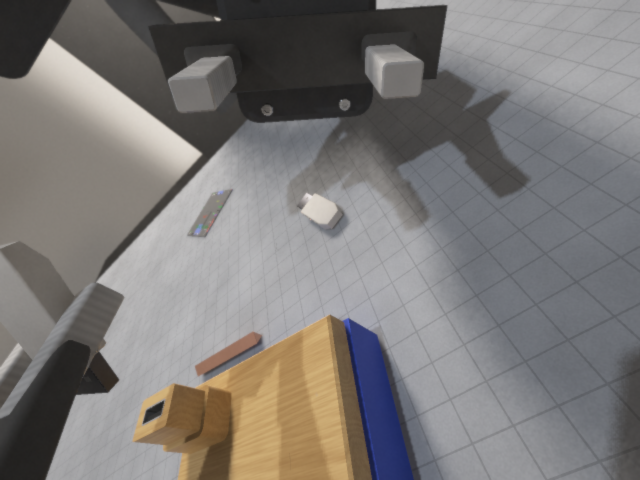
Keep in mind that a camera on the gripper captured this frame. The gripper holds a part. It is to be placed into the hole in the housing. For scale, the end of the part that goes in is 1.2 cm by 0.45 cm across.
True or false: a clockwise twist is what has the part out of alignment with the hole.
True

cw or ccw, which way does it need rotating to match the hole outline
ccw

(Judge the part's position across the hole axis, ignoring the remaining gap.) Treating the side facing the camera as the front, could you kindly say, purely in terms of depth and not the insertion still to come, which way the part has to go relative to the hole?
Toward the back

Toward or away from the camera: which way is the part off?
Toward the camera

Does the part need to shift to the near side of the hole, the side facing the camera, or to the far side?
far

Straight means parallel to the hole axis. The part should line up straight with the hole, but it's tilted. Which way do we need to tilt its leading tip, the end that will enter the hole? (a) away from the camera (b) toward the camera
b

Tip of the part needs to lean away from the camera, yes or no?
No

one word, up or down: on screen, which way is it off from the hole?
up

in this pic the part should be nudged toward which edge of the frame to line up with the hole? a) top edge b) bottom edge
b

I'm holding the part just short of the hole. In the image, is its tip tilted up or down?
Down
